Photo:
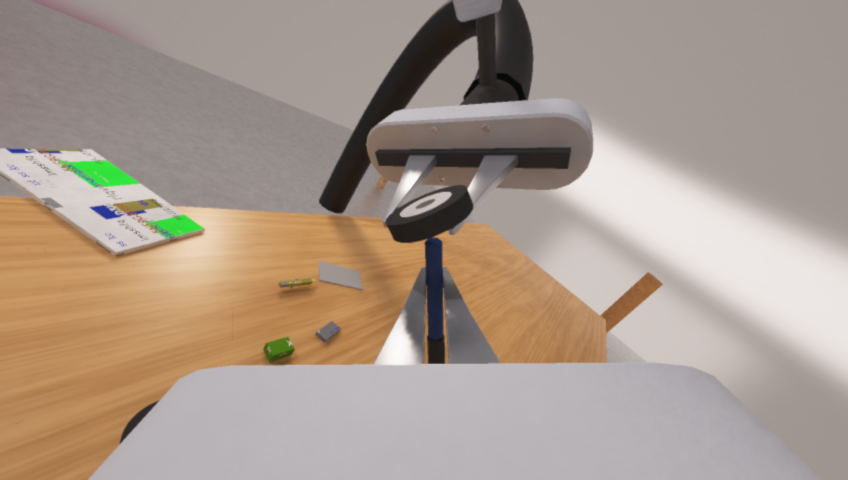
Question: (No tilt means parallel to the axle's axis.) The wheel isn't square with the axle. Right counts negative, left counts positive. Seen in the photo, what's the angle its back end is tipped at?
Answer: 21°

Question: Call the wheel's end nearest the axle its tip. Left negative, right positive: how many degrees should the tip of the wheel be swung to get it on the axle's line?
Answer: -21°
